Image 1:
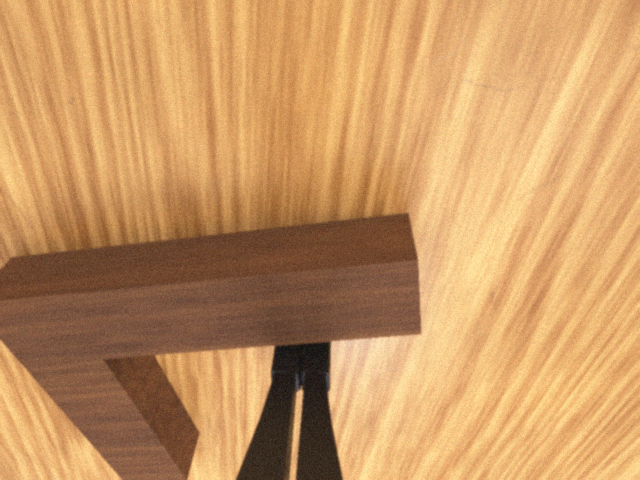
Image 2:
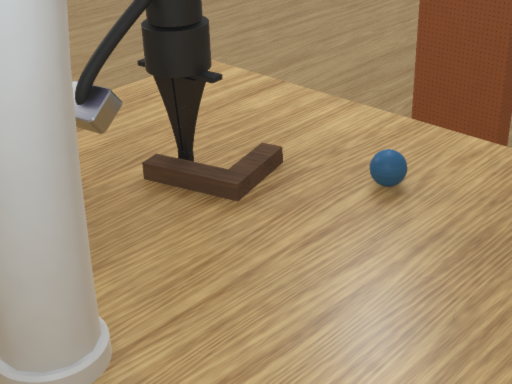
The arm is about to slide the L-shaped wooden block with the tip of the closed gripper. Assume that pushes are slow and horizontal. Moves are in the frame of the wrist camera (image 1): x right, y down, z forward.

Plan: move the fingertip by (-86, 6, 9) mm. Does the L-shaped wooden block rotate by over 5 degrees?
No

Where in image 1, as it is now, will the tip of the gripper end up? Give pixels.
(51, 348)
